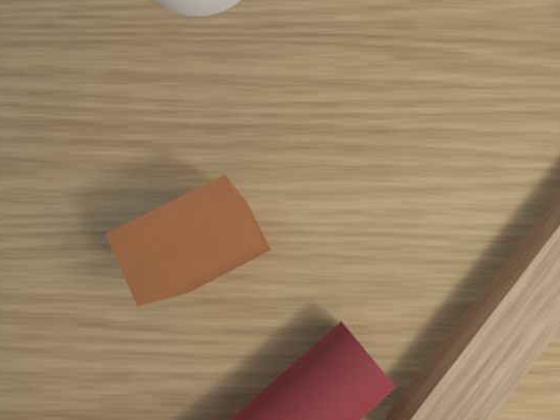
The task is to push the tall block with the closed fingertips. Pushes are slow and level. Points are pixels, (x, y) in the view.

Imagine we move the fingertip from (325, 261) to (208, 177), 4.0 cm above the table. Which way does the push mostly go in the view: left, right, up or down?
left

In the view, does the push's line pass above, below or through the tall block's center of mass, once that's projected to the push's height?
Above it

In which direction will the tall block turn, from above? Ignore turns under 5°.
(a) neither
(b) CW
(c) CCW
c
